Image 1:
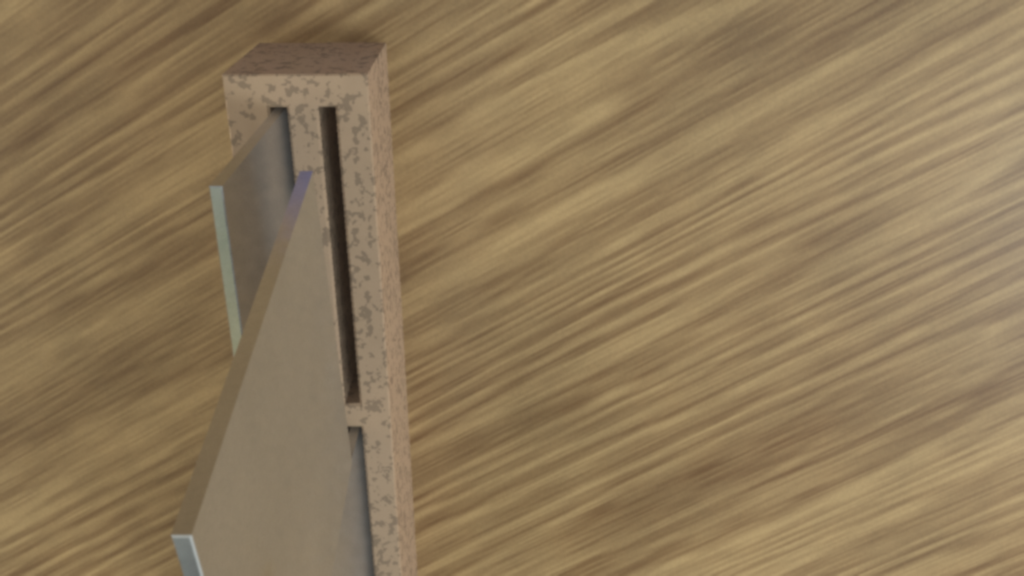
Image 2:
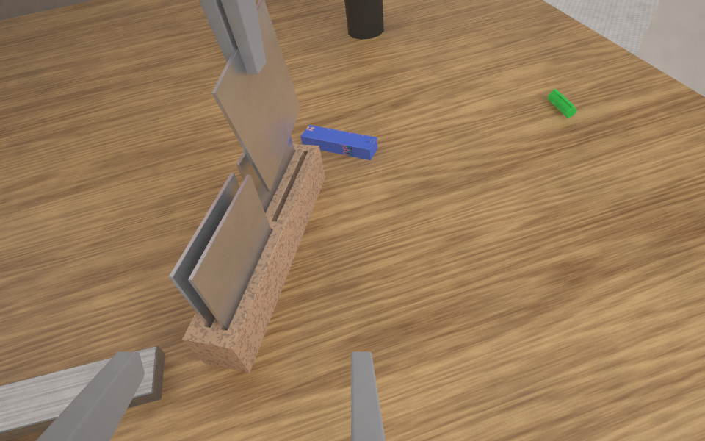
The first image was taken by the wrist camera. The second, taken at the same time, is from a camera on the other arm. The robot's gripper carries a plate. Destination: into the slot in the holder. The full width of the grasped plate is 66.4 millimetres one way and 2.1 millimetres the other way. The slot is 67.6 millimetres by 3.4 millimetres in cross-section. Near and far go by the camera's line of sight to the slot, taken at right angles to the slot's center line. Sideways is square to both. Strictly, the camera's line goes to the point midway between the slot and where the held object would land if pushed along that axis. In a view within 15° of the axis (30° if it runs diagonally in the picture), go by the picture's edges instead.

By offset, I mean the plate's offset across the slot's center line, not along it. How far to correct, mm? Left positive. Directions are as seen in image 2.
2.6 mm

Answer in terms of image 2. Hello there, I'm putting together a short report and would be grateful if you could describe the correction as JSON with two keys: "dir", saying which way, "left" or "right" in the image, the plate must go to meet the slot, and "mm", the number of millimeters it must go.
{"dir": "left", "mm": 2.6}

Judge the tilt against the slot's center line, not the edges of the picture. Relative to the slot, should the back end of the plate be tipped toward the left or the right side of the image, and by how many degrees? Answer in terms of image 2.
Toward the right side, 5 degrees

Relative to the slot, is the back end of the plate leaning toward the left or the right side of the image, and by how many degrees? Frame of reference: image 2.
Toward the left side, 5 degrees

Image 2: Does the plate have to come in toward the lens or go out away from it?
out

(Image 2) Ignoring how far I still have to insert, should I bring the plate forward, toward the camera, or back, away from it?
I should bring it back.

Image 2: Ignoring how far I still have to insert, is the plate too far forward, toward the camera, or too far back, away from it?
It's too far forward.

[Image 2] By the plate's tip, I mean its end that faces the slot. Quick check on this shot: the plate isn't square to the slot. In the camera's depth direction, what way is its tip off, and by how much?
Away from the camera, 10°

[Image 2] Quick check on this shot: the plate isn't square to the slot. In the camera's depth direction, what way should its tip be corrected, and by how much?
Toward the camera, 10°
